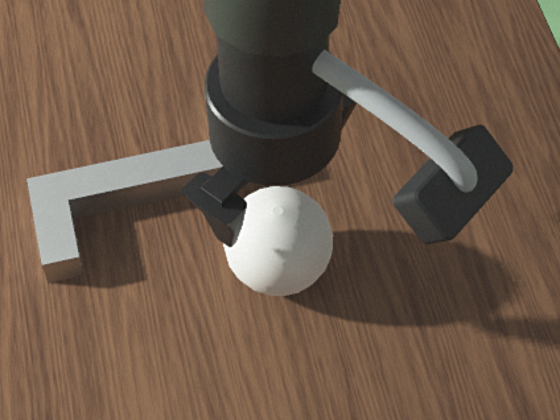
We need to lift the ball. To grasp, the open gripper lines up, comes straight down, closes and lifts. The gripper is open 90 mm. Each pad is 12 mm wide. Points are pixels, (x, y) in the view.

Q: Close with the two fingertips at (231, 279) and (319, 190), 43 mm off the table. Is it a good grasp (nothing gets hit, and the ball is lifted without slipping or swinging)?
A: Yes
